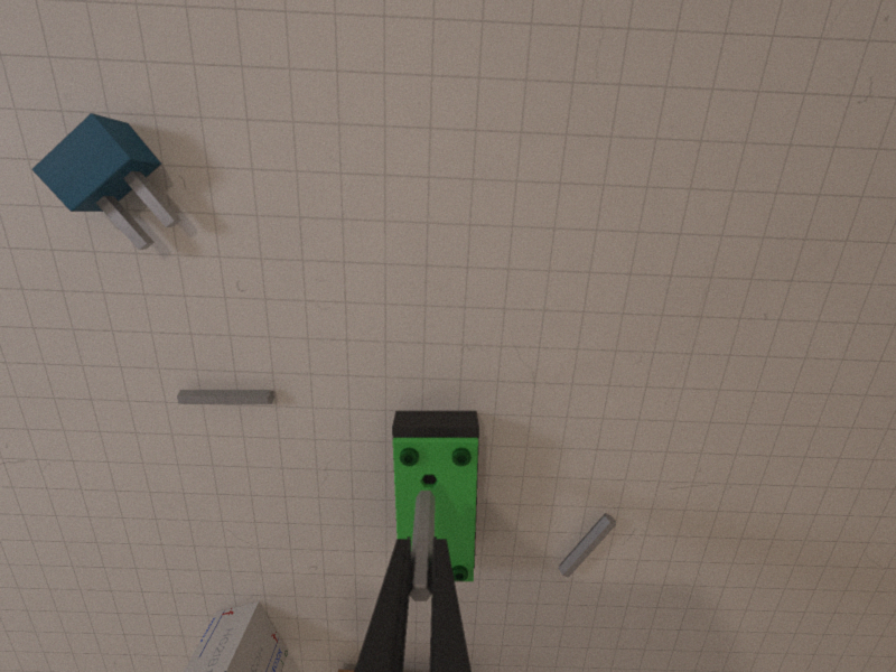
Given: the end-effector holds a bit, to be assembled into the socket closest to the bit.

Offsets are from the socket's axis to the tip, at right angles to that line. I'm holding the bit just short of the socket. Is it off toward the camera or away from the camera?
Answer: It's off toward the camera.
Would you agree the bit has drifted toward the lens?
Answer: Yes
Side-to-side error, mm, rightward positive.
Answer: -1 mm
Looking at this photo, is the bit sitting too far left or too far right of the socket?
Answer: It's sitting too far left.
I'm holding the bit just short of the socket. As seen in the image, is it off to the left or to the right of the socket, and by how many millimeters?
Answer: To the left, 1 mm
